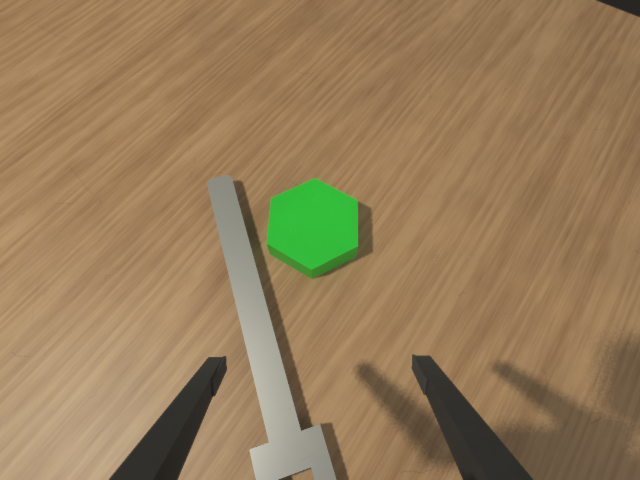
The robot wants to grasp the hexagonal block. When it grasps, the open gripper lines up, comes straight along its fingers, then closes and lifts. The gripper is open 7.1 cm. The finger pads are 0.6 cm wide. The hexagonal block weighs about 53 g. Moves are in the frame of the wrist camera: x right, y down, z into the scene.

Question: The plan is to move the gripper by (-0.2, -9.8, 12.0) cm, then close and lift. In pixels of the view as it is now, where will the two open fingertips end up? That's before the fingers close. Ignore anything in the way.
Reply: (265, 166) and (368, 165)

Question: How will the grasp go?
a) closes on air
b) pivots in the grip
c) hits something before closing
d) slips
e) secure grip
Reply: a
